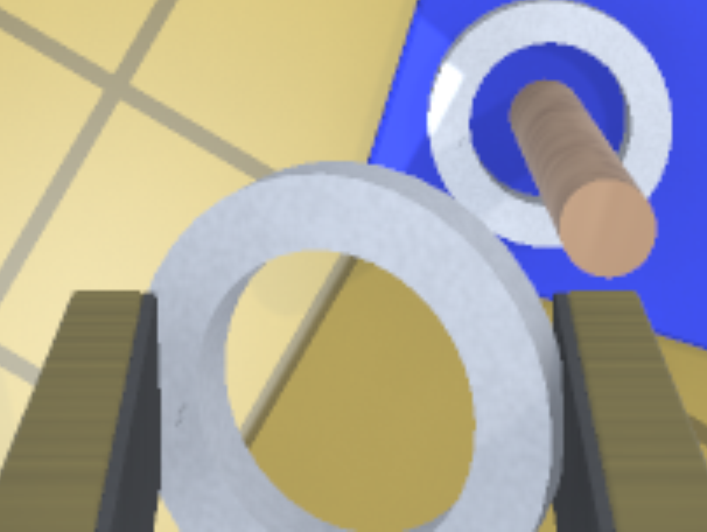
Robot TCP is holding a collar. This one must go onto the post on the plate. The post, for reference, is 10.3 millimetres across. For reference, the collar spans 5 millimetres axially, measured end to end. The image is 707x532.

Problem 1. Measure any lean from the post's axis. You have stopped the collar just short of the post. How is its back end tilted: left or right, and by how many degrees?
Left, 21°

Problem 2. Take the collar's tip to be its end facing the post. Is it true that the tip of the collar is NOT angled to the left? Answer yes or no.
yes

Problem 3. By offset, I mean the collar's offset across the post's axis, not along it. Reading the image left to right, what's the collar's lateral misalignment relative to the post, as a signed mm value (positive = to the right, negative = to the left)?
-25.3 mm

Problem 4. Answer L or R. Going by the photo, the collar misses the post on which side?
L

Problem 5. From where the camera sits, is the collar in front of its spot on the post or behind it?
in front

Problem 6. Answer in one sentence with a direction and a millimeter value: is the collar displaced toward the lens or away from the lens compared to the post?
It is displaced 9.1 mm toward the lens.

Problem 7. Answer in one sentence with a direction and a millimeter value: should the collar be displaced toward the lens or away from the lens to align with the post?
It should be displaced 9.1 mm away from the lens.

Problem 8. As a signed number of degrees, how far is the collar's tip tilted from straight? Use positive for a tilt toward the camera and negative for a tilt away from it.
-7°
